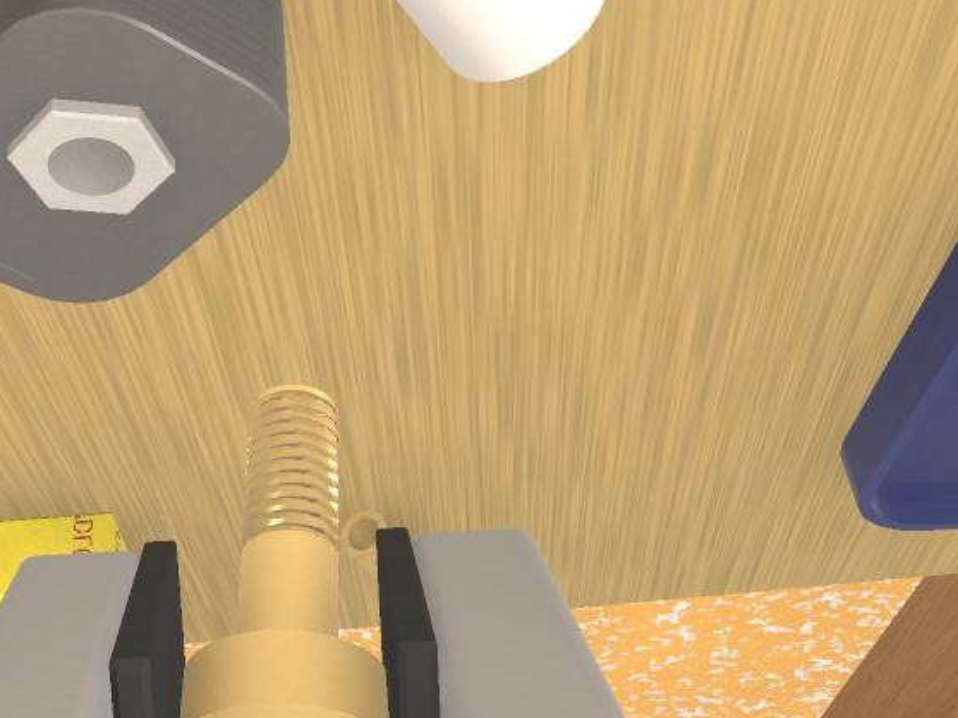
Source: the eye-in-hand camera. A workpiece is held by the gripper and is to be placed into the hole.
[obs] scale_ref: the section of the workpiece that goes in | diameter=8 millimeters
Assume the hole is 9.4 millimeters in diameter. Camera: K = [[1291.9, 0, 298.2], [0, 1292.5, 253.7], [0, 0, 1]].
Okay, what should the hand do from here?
Swing the workpiece's rear end 4 degrees right and 6 degrees away from the camera, pivoting on its tip. Move the workpiece 2.00 cm left and 0.83 cm away from the camera. Then push it straight in.
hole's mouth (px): (91, 167)
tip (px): (294, 409)
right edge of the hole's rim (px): (134, 168)
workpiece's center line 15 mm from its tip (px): (289, 560)
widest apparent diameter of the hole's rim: 87 px
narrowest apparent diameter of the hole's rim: 57 px
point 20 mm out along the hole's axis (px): (80, 317)
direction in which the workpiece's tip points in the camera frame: [0.02, -0.72, 0.70]
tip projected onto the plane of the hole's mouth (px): (279, 117)
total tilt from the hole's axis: 7 degrees
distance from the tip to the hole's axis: 2.16 cm
